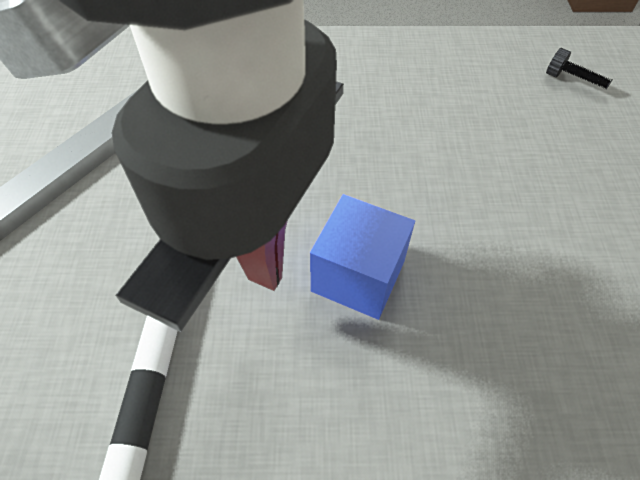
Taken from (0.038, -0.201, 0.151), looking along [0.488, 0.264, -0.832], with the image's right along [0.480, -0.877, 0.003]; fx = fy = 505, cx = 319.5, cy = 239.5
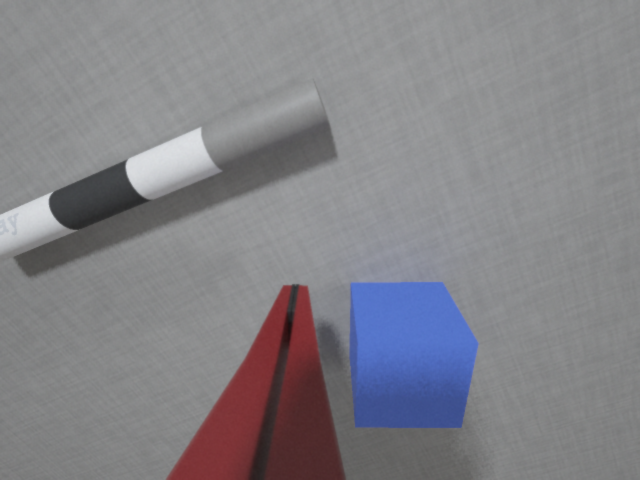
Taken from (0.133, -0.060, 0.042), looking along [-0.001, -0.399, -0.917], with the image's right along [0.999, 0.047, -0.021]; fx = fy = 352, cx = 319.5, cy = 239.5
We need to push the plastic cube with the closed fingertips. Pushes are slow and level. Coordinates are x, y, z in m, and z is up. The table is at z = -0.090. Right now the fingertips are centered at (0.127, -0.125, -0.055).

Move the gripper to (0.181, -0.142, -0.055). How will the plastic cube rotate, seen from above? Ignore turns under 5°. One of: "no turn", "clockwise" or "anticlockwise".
clockwise

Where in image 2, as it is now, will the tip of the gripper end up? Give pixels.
(452, 352)

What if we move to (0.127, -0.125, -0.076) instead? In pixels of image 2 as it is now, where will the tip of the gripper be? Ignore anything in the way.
(301, 270)

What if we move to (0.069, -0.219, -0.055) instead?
(159, 479)

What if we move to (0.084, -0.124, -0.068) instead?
(180, 273)

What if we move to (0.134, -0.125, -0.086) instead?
(320, 259)
